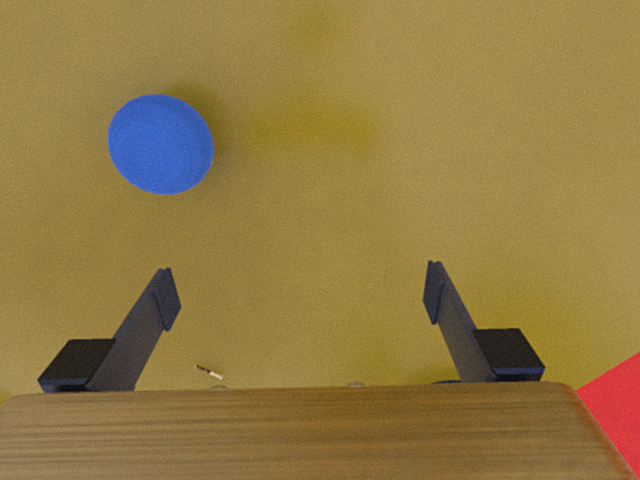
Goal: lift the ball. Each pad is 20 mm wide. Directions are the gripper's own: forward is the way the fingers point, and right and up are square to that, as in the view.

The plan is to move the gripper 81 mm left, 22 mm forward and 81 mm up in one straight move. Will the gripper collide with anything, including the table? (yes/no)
no

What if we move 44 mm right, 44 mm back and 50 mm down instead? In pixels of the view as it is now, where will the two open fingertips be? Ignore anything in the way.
(284, 462) and (559, 456)

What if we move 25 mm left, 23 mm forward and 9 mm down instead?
(146, 274) and (358, 268)

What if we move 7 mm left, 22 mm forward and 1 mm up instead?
(176, 256) and (396, 250)

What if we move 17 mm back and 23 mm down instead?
(175, 359) and (429, 352)

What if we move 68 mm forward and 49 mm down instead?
(229, 284) and (389, 279)

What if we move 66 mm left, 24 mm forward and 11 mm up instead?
(46, 238) and (269, 232)

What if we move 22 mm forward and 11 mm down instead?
(197, 277) and (410, 271)
